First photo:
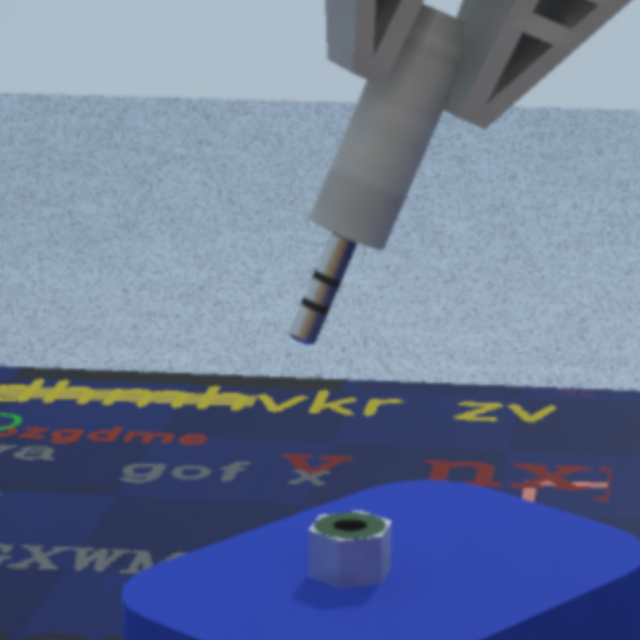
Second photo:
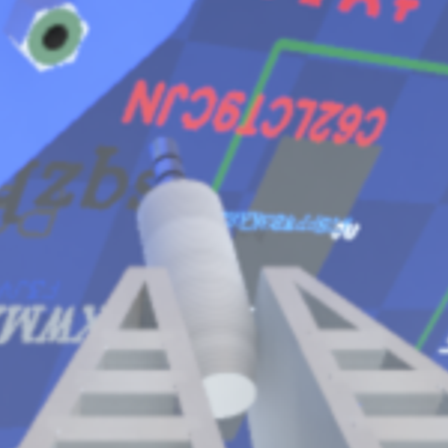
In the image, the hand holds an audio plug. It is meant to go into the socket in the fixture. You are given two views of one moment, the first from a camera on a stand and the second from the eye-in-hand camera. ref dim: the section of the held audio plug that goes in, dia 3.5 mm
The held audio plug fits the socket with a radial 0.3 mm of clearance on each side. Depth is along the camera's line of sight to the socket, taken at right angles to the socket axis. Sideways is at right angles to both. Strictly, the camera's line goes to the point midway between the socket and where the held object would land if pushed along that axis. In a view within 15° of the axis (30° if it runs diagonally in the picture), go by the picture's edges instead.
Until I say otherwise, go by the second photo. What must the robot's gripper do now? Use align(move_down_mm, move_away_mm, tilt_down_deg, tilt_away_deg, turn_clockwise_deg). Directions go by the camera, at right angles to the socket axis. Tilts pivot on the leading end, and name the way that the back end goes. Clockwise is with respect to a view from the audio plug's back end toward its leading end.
align(-1.3, -8.2, -19, 15, 0)
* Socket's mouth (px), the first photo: (350, 525)
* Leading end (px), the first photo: (300, 341)
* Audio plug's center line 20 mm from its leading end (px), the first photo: (365, 187)
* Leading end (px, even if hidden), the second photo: (162, 145)
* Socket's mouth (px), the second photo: (55, 37)
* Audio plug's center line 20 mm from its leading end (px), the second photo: (186, 245)
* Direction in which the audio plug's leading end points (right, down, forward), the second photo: [0.00, -0.60, 0.80]
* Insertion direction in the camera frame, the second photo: [-0.41, -0.51, 0.76]
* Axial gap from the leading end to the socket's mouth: 21 mm
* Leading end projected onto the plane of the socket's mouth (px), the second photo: (82, 74)
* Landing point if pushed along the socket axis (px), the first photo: (301, 508)
